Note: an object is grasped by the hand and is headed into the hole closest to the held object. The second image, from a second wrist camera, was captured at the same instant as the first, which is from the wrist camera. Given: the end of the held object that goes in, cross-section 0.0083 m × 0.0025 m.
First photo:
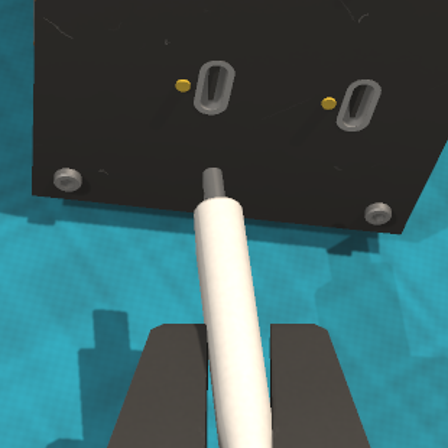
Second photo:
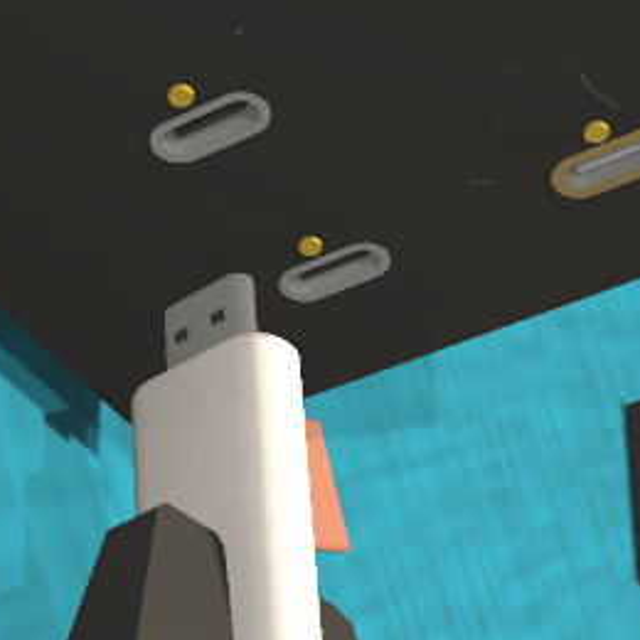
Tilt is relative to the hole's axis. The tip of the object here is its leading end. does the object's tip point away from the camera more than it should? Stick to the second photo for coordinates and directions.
no
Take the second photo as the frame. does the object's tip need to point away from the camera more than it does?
yes
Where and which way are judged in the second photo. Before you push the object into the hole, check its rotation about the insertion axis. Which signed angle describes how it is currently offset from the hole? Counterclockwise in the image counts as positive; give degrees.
+10°
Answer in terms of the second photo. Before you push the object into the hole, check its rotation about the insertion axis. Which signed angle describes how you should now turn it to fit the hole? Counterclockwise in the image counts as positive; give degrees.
-10°
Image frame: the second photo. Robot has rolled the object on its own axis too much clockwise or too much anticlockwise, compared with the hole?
anticlockwise
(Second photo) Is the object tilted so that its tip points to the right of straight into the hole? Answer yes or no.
no
